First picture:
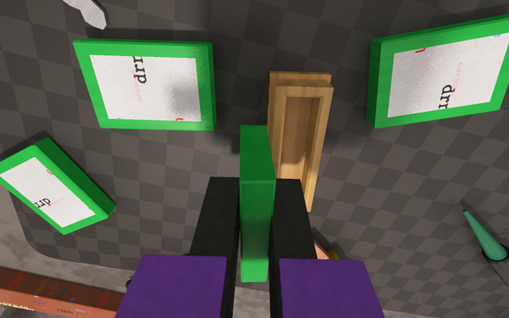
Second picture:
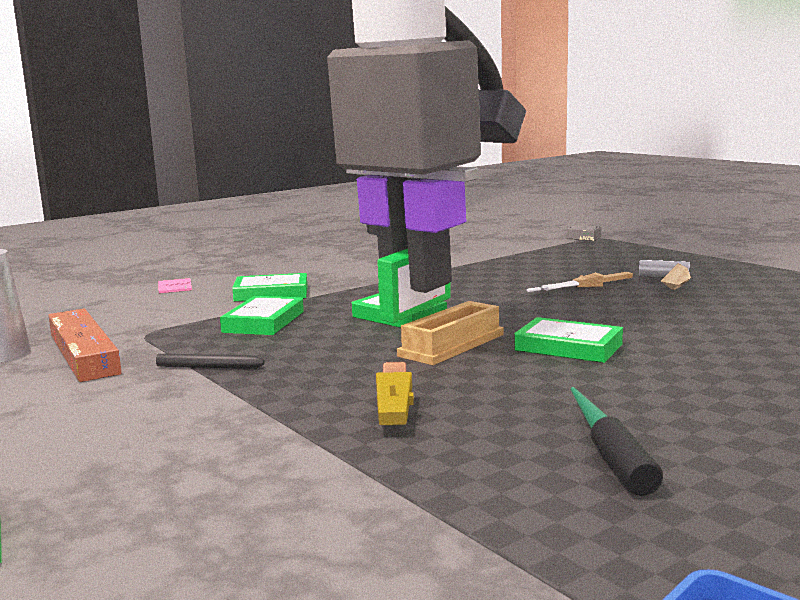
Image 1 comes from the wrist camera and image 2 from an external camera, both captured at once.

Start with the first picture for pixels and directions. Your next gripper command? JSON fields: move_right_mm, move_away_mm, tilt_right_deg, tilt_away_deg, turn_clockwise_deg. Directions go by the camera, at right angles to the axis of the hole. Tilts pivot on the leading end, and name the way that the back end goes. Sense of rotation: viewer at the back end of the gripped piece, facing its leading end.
{"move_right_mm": 20.4, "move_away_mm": -5.5, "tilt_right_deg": -3, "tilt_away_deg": -4, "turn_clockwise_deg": 0}
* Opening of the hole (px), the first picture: (296, 158)
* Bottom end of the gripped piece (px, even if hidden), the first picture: (252, 175)
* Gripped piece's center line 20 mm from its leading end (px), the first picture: (253, 207)
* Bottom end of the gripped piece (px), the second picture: (416, 309)
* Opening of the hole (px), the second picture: (451, 315)
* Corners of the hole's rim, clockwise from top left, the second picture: (411, 325), (470, 303), (488, 306), (430, 329)
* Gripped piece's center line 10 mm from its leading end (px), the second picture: (415, 292)
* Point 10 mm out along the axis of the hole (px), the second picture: (451, 298)
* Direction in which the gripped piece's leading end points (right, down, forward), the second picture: [0.03, 0.94, 0.34]
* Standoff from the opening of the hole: 3 mm
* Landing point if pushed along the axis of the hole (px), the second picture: (416, 313)
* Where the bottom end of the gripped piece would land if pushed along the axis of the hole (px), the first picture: (252, 172)
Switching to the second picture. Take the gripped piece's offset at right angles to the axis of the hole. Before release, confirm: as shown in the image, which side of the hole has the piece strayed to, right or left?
Left
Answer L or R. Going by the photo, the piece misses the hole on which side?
L
